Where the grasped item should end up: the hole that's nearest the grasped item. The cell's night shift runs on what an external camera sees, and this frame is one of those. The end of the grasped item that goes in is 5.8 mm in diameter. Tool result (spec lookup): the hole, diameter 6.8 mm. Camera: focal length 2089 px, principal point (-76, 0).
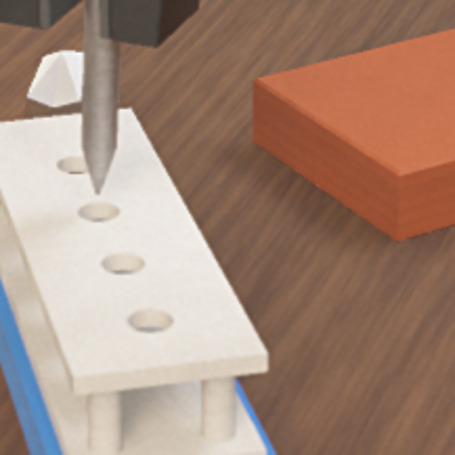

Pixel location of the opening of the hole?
(98, 211)
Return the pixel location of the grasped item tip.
(97, 194)
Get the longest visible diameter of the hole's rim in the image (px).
42
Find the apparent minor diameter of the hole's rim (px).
20
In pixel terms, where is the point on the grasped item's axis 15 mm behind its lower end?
(100, 109)
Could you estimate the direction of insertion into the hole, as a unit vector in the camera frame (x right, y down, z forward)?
[0.05, 0.92, 0.38]
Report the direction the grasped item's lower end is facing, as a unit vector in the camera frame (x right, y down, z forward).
[0.01, 0.92, 0.40]
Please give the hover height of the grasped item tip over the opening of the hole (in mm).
3.4
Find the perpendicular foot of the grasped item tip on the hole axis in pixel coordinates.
(98, 193)
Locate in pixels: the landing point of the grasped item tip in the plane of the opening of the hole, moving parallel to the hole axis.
(98, 213)
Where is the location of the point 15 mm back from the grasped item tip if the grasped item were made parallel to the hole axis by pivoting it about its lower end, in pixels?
(95, 108)
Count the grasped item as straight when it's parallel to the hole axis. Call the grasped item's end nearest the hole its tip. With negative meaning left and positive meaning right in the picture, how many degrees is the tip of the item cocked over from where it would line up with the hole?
-3°
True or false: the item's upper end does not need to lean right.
true
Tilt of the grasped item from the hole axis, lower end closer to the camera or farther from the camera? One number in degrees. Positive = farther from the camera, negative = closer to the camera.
1
